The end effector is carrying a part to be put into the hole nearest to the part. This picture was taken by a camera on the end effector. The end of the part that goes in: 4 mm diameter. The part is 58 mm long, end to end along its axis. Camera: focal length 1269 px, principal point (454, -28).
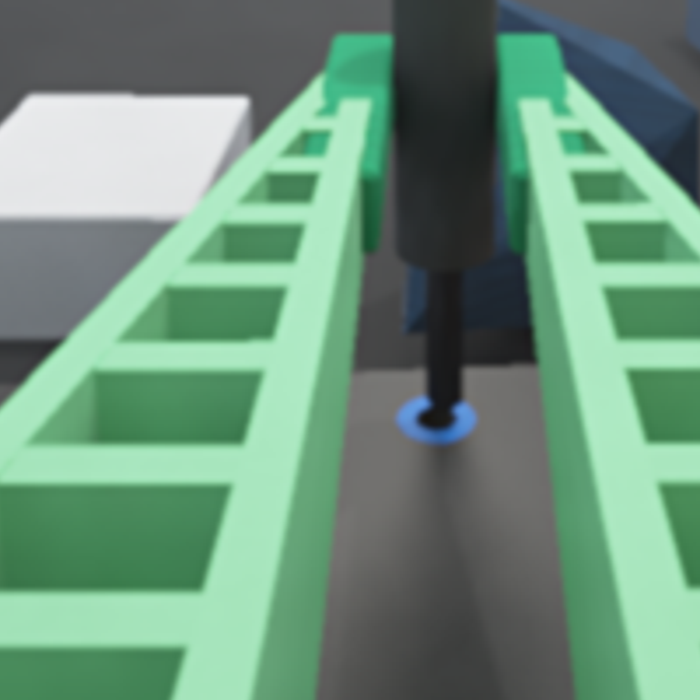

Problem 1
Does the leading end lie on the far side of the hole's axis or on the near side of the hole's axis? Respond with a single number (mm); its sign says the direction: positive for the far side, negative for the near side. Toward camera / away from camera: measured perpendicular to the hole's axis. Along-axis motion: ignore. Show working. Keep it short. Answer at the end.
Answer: Leading end at (445, 403), hole at (436, 418)
Gap along the axis ≈ 1.9 mm
Pushed straight in, it lands at (445, 418)
Its miss has a component of 0.1 px to the near side
Scale that way ≈ 5.73 px/mm
Offset = 0.1 / 5.73 = 0.0 mm
So: 0.0
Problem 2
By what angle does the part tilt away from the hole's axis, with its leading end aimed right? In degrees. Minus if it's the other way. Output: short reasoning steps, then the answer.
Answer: Leading end at (445, 403)
30 mm back along its center line: (444, 136)
If it were straight, that would be at (444, 136)
The difference has a component of 0.0 px right
At about 10.14 px/mm, that's 0.0 / 10.14 = 0.0 mm
Its upper end leans asin(0.0 / 30) = 0° that way
So: 0
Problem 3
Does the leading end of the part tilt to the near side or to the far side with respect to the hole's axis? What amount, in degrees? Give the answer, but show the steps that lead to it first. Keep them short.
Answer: If it were straight, the part would be seen about 56° from end-on
It's seen about 56° from end-on
Its upper end leans 56 - 56 = 0°
So: 0°
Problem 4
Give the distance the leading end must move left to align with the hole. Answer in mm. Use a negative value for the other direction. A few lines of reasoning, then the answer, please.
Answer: Leading end at (445, 403), hole at (436, 418)
Gap along the axis ≈ 1.9 mm
Pushed straight in, it lands at (445, 418)
Its miss has a component of 8.6 px right
Scale that way ≈ 9.51 px/mm
Offset = 8.6 / 9.51 = 0.9 mm
So: 0.9
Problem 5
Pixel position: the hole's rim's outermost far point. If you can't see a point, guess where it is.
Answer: (436, 406)
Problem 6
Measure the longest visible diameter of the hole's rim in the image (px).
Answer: 43
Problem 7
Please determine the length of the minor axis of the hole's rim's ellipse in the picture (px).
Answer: 26
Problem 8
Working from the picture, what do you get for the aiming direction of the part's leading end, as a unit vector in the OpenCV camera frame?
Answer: [0.00, 0.96, 0.26]
